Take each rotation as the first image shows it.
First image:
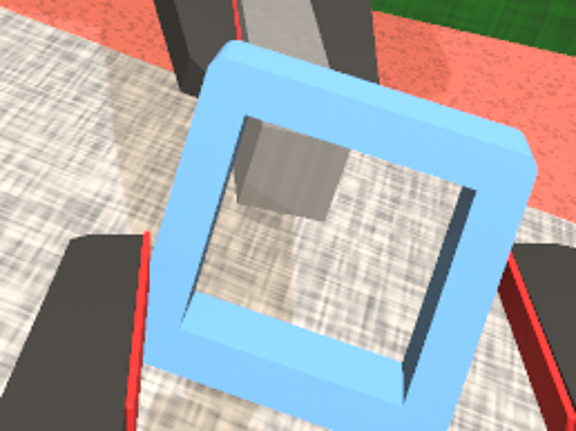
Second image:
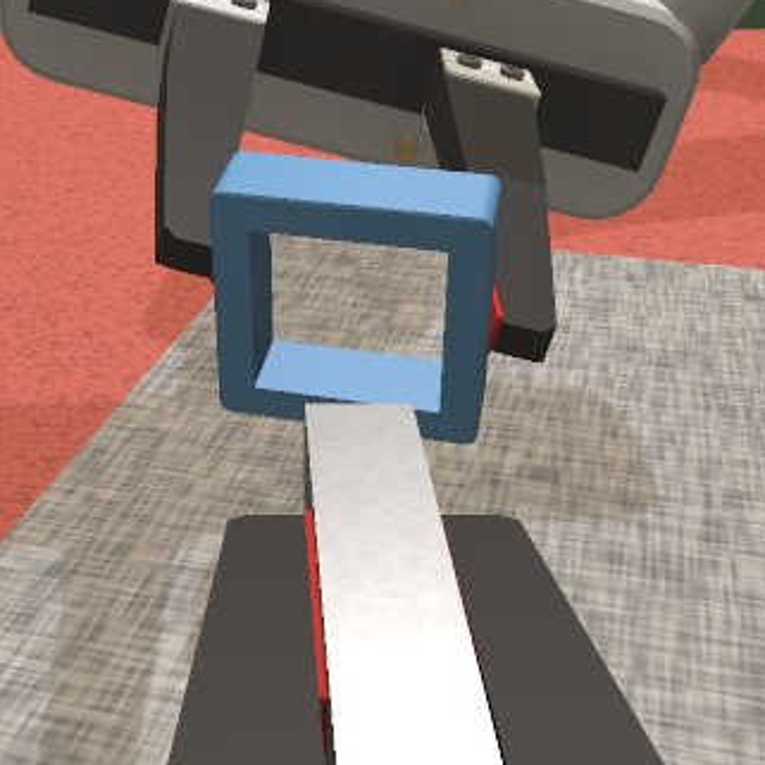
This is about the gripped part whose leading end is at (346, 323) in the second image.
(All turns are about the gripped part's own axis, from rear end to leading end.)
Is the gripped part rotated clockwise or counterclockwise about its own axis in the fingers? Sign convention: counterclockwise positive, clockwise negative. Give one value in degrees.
-15
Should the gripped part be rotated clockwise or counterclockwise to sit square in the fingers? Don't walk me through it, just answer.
Counterclockwise
